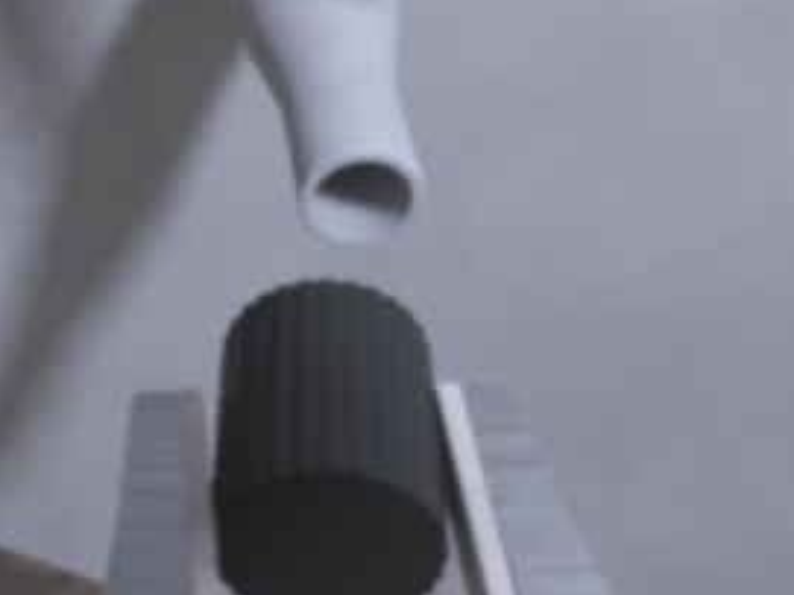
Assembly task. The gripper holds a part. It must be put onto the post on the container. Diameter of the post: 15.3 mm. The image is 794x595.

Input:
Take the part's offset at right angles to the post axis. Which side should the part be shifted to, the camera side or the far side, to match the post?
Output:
The far side, 9.3 mm.
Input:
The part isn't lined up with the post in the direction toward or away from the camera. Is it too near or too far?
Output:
Too near
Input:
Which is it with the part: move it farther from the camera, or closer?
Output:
Move it farther from the camera, 9.3 mm.
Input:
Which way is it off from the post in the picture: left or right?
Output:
Left
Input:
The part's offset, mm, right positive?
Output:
-7.3 mm
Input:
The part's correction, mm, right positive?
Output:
7.3 mm
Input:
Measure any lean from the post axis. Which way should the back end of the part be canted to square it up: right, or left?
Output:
It should be canted right.
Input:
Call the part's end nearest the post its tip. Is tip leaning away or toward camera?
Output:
away
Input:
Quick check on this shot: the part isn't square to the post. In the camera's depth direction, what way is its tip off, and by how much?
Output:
Away from the camera, 2.6°
